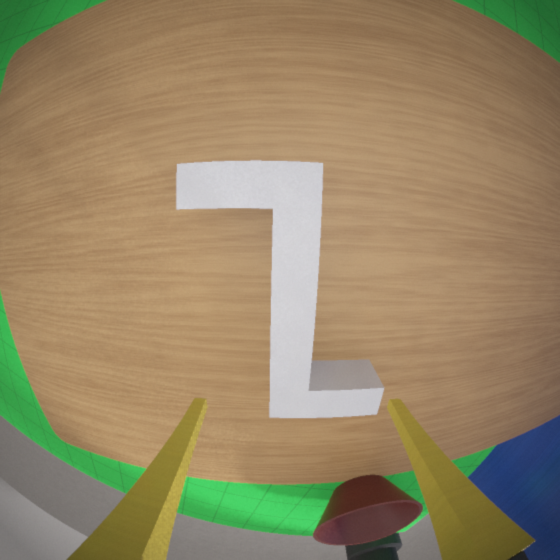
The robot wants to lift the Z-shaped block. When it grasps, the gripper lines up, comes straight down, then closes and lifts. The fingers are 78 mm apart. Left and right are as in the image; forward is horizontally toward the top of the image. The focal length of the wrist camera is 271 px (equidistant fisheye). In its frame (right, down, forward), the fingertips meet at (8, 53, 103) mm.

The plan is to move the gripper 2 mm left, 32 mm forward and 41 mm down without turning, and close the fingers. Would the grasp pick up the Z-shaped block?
Yes.

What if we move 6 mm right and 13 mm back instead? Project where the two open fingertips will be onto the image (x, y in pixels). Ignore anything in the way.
(224, 424) and (394, 421)

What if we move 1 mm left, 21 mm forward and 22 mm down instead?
(209, 336) and (377, 339)
